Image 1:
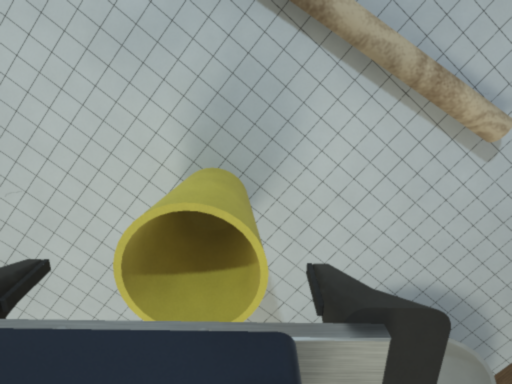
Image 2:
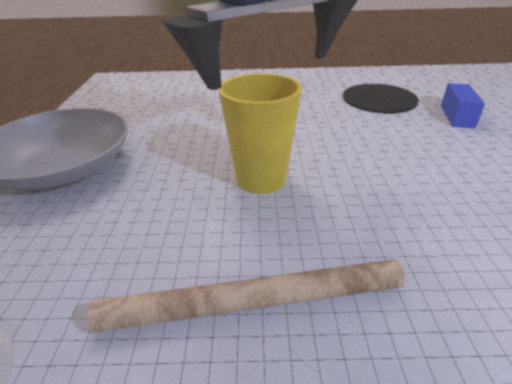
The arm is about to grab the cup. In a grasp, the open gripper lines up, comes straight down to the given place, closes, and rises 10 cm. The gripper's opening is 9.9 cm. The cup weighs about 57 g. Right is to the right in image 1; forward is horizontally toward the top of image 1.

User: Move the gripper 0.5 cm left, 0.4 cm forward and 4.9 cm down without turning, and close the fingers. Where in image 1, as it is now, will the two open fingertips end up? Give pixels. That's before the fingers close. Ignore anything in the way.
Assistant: (91, 207) and (282, 210)

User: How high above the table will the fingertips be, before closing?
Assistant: 5.8 cm

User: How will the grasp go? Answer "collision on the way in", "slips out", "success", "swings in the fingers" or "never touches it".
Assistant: success

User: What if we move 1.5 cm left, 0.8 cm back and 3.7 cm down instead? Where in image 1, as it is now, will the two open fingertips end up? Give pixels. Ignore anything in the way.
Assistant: (65, 239) and (265, 243)

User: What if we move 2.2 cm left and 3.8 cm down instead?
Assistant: (48, 223) and (250, 226)

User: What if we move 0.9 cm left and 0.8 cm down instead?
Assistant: (39, 253) and (282, 257)

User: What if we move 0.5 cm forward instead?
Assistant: (48, 252) and (306, 256)

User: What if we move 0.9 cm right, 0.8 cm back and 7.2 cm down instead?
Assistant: (135, 210) and (302, 213)
